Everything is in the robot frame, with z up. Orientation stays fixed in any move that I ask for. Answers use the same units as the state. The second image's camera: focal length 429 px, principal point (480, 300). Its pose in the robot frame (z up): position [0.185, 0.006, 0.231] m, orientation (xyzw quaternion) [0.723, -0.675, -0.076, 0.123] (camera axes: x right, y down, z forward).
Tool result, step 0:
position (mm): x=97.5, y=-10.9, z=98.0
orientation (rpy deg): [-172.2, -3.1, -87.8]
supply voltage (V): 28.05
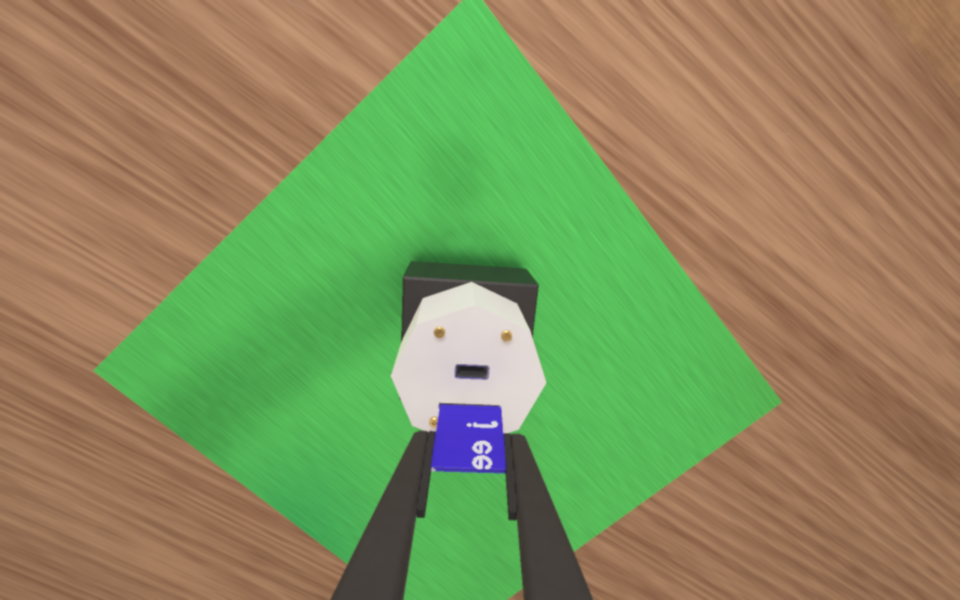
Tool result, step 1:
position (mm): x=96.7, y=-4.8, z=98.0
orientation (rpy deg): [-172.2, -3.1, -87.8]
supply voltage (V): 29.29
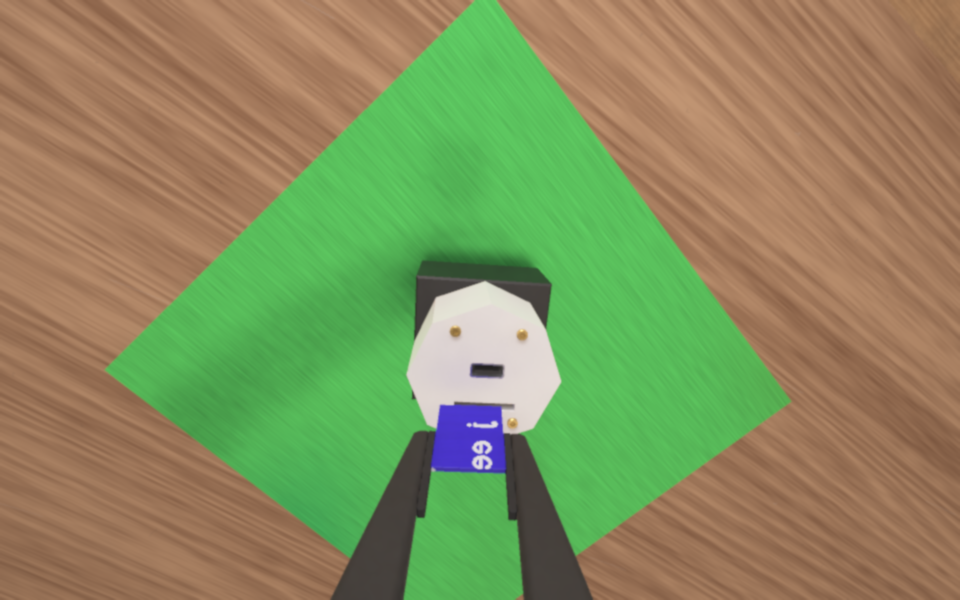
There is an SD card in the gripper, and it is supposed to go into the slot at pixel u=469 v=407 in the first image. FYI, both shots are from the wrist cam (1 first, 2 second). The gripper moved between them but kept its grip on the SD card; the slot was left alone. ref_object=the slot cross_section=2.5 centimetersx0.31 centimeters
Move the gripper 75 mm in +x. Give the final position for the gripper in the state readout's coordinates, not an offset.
x=171.7, y=-4.8, z=98.0
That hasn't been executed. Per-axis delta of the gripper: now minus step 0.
x=-0.8, y=6.1, z=0.0
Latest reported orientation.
[-172.2, -3.1, -87.8]
